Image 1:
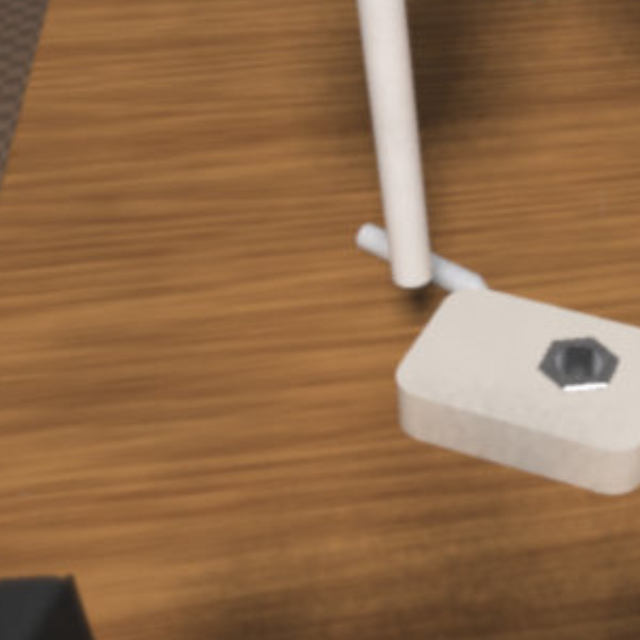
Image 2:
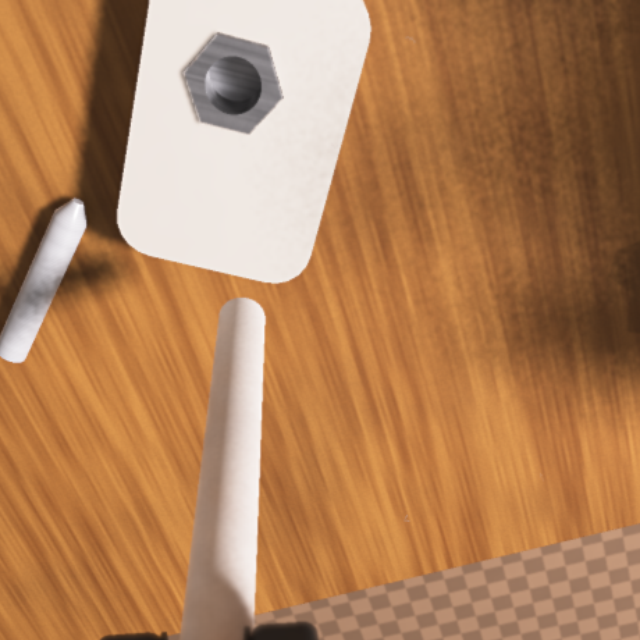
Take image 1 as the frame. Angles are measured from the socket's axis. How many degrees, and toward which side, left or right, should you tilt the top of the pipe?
2 degrees, right
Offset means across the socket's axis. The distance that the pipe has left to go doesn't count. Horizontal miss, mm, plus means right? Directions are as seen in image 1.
-44 mm
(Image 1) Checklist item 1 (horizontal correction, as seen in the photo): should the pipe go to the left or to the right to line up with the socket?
Right
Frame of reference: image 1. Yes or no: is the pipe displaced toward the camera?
No
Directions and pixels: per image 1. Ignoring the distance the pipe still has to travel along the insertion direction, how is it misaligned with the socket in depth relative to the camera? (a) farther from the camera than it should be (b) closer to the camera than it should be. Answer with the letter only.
a
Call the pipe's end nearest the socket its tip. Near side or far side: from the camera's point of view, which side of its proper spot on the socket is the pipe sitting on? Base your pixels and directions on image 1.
Far side
